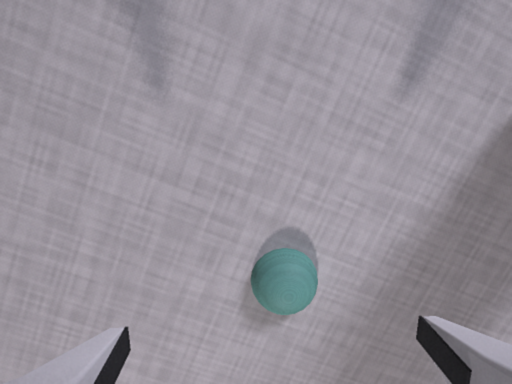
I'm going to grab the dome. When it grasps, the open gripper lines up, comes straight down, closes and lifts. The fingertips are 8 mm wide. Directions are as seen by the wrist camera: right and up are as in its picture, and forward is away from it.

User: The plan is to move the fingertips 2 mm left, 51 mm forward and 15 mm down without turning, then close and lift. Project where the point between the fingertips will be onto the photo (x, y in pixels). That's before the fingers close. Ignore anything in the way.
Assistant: (265, 316)

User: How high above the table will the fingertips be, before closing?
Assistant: 9 mm

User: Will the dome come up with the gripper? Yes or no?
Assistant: No
